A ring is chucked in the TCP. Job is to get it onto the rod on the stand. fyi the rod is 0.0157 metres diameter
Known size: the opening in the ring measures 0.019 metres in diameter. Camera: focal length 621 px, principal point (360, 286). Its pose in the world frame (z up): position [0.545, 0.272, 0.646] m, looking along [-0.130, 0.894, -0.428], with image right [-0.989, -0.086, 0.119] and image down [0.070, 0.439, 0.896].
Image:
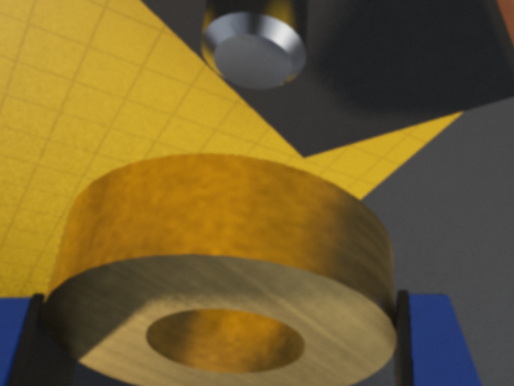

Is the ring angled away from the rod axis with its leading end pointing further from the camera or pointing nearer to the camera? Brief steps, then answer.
If it were straight, the ring would be seen about 66° from end-on
It's seen about 59° from end-on
Its rear end leans 66 - 59 = 7° nearer to the camera, so its leading end points further from the camera
=> Further
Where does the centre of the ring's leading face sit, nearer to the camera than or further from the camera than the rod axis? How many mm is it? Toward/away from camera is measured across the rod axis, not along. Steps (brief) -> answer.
Leading end at (236, 257), rod at (253, 63)
Gap along the axis ≈ 32.3 mm
Pushed straight on, it lands at (253, 62)
Its miss has a component of 1.1 px nearer to the camera
Scale that way ≈ 4.6 px/mm
Offset = 1.1 / 4.6 = 0.2 mm
=> Nearer, 0.2 mm
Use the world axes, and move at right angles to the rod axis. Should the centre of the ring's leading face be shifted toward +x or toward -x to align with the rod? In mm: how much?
0.0 mm
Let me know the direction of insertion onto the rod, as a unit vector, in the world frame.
[-0.12, -0.07, -0.99]
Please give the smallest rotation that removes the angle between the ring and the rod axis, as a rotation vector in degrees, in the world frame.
[-7, 0, 1]
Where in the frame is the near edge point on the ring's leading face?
(245, 154)
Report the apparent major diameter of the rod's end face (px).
79 px
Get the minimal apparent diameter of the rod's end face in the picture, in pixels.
53 px
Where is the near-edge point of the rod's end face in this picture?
(255, 35)
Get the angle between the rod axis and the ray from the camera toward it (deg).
49 degrees
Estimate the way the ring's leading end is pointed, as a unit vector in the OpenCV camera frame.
[-0.01, -0.87, 0.49]
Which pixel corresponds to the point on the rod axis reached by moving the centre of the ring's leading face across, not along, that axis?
(236, 258)
